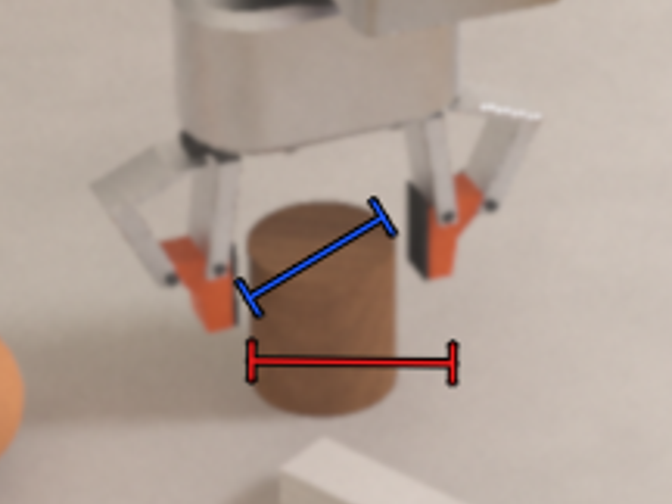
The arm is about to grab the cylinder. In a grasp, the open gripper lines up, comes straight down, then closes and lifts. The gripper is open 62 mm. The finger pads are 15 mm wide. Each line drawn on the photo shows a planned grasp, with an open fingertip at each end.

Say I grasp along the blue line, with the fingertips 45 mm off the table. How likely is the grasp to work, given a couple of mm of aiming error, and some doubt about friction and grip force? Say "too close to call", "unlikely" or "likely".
likely
